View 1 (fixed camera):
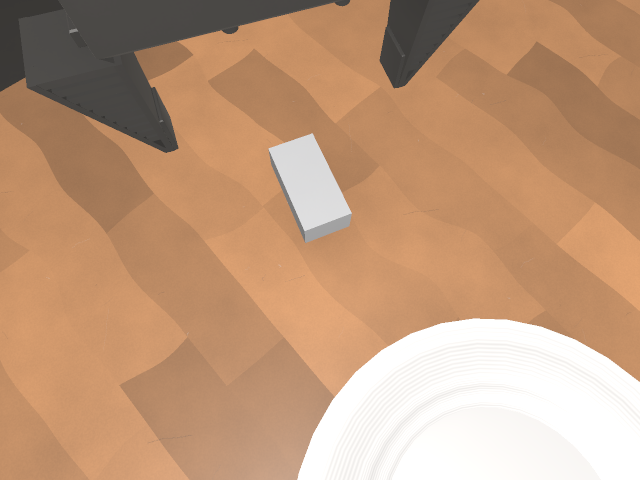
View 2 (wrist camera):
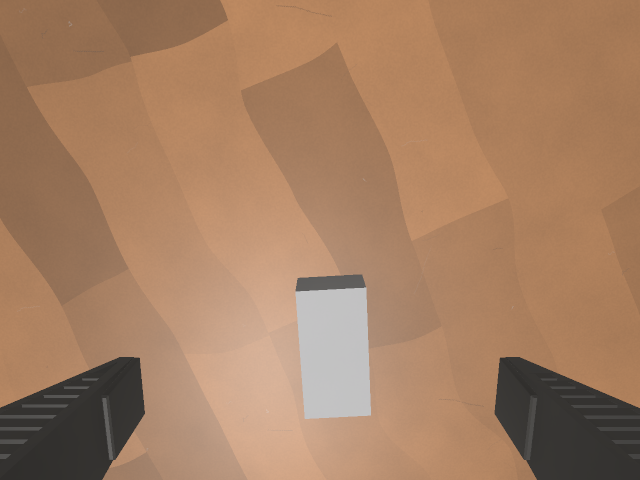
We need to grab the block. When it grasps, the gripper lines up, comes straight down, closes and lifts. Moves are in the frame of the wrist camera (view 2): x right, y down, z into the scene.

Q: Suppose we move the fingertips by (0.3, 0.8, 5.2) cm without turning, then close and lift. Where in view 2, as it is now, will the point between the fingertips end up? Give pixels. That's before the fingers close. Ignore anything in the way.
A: (327, 361)

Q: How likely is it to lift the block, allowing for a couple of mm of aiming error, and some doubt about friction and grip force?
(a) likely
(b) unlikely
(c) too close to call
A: a

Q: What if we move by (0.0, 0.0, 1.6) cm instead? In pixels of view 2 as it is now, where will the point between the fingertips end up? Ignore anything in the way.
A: (319, 368)
